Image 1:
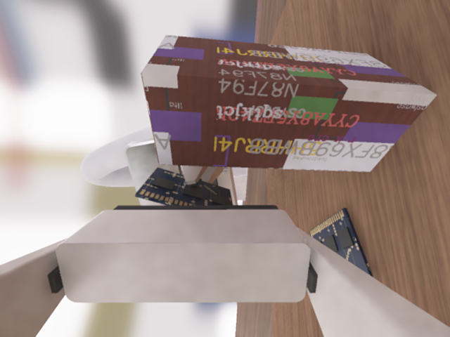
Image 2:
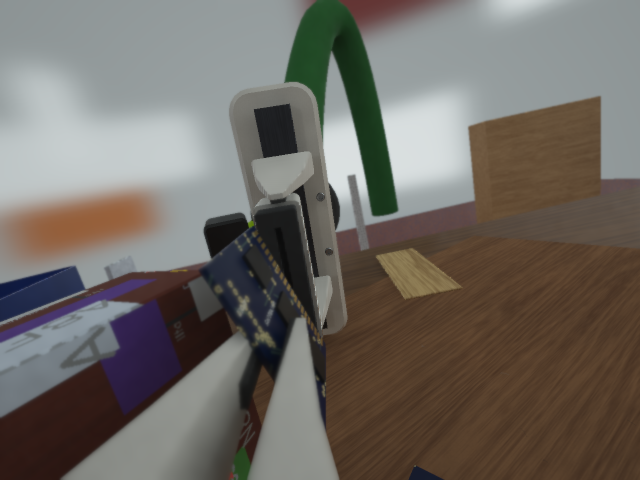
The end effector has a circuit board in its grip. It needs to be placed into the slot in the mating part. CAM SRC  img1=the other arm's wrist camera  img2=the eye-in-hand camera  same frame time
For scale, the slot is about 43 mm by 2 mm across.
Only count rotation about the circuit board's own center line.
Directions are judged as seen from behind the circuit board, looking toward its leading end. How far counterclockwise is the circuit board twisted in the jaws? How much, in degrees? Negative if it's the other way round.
29
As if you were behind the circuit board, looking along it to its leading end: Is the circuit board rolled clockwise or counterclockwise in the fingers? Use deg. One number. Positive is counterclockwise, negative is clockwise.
29
